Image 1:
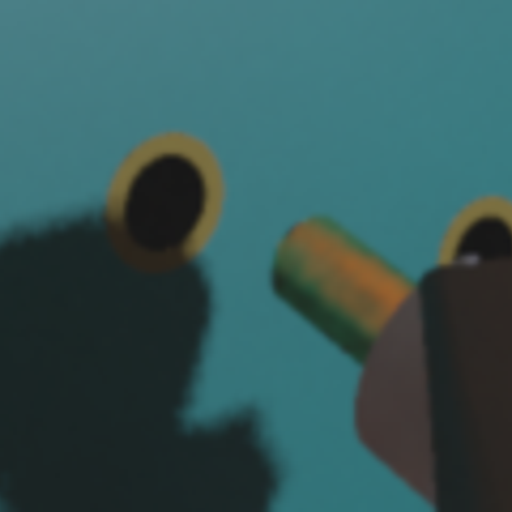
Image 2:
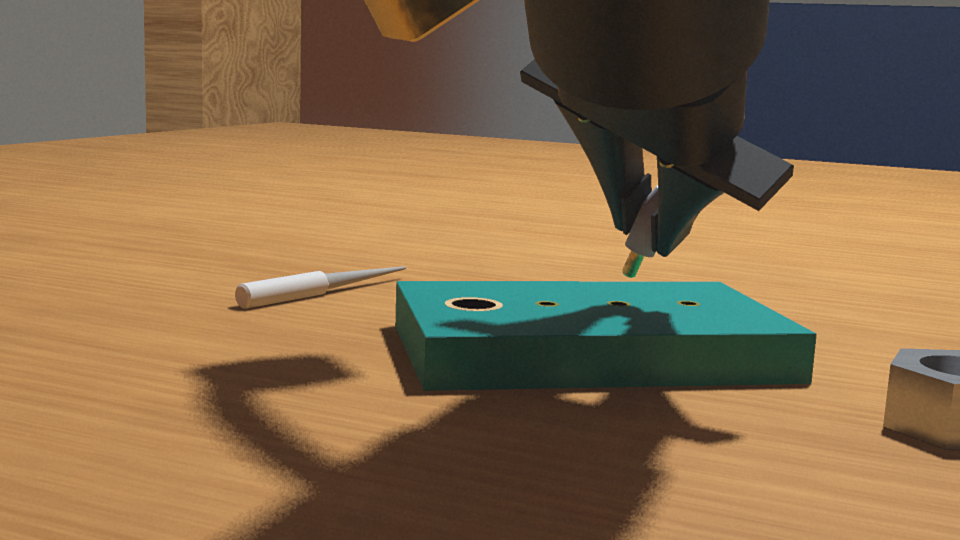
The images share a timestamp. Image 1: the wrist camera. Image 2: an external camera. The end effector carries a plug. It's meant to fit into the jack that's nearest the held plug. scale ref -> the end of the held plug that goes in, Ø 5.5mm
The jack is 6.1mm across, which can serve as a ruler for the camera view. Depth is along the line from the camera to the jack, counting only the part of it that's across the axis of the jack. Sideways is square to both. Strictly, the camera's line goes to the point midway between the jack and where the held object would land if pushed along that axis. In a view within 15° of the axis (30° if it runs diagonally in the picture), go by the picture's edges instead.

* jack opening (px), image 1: (165, 202)
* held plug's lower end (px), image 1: (295, 249)
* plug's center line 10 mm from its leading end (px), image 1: (416, 345)
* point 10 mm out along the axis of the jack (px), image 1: (248, 246)
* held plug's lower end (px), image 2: (627, 275)
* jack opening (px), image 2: (618, 303)
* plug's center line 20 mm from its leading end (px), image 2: (649, 228)
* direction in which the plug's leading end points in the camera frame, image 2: [-0.35, 0.87, 0.35]
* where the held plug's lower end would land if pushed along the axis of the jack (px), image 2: (625, 303)
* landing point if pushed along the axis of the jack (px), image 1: (204, 202)

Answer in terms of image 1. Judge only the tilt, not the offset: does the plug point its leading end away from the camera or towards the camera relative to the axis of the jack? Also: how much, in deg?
towards, 19°

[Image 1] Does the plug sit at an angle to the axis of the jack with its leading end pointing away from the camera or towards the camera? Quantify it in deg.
towards, 19°

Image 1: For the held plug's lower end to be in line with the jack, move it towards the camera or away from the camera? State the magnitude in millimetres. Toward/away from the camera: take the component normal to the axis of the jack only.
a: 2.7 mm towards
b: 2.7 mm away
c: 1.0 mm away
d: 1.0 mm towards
a

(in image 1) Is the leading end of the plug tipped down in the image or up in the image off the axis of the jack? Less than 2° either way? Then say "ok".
up

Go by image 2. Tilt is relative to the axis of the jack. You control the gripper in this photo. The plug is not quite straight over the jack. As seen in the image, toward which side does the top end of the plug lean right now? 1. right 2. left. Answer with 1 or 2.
1

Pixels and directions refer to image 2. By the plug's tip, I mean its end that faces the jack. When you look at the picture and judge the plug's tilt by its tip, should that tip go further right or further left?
The tip should go further right.

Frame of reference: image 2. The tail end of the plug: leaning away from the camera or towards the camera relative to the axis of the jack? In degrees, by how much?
towards, 8°

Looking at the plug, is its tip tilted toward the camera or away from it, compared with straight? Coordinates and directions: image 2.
away
